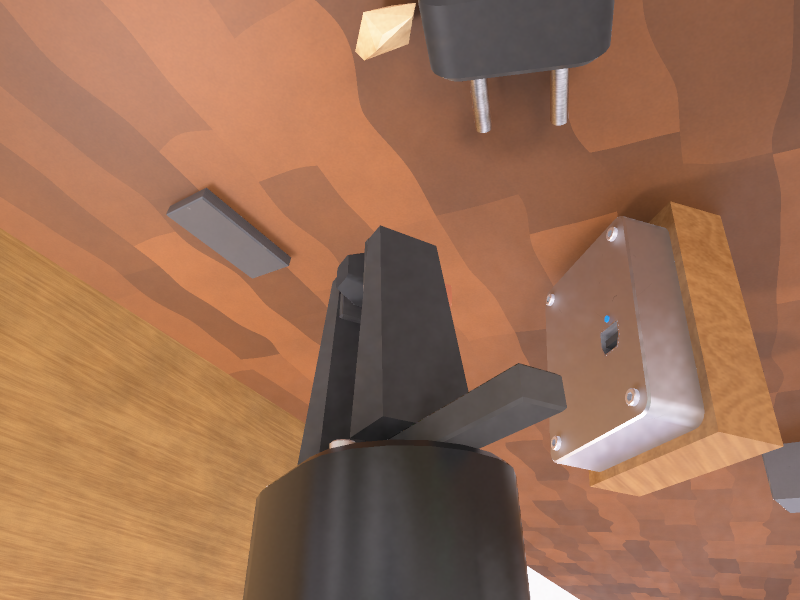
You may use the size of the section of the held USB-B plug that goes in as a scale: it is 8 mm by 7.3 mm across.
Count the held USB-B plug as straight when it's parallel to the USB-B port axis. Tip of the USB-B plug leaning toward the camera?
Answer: No
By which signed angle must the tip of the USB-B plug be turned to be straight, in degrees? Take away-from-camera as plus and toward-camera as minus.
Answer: -16°
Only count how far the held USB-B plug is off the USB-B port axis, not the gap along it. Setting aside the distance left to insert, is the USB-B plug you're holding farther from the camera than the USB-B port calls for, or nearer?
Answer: Farther
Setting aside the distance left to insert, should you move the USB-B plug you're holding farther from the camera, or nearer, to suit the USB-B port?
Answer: Nearer
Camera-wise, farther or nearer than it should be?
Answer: Farther
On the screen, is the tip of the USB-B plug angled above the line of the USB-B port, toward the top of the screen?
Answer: No
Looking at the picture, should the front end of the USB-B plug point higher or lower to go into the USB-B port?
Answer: higher
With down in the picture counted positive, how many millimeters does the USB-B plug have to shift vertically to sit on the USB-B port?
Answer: -2 mm
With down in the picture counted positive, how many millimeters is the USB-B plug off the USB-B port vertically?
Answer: 2 mm
